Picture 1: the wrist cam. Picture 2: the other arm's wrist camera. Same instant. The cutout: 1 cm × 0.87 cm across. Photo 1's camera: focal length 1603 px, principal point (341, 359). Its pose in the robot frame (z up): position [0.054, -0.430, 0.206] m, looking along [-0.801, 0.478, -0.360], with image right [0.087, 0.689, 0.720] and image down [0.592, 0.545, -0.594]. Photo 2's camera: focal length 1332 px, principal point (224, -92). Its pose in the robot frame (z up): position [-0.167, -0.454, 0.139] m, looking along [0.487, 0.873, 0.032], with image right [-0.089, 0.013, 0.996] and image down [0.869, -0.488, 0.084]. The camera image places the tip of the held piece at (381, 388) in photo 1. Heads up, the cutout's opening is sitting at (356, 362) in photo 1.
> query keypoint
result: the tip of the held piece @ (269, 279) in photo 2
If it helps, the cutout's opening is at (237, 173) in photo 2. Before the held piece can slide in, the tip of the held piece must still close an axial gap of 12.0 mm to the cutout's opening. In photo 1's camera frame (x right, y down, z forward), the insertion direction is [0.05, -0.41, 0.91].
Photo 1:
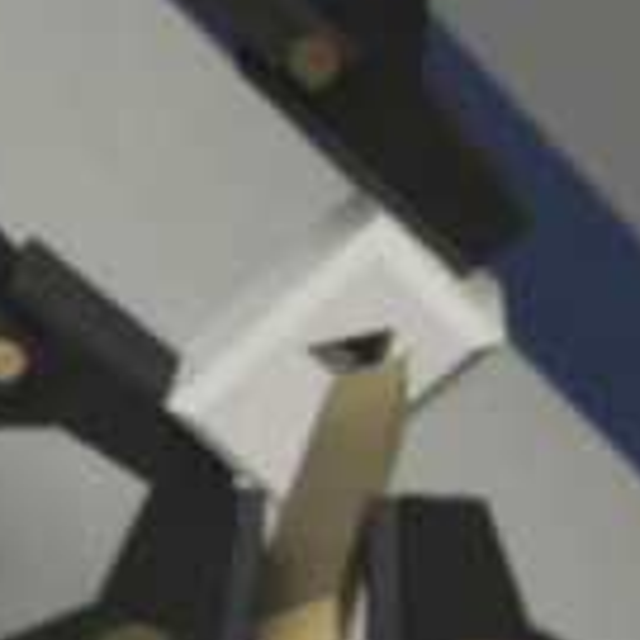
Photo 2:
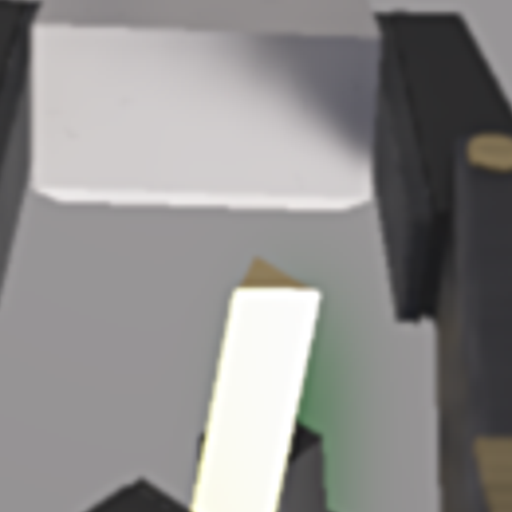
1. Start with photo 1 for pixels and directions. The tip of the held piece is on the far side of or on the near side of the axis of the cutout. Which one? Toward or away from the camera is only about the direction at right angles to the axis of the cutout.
near side

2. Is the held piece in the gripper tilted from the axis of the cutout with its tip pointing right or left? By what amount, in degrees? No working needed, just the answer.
right, 7 degrees

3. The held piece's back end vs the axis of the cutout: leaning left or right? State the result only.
left

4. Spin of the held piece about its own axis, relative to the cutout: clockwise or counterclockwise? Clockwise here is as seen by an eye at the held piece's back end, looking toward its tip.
counterclockwise

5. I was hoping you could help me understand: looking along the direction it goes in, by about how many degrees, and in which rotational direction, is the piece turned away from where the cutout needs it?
14° counterclockwise

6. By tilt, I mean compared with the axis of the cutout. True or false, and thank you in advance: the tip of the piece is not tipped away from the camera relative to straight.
True
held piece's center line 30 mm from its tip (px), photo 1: (324, 568)
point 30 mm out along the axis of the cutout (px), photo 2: (226, 428)
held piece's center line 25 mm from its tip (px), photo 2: (228, 488)
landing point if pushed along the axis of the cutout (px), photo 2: (275, 174)
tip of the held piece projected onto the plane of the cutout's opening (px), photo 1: (383, 339)

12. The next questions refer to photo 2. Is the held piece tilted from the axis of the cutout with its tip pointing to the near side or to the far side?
far side

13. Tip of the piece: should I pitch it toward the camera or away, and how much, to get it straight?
Toward, 3°
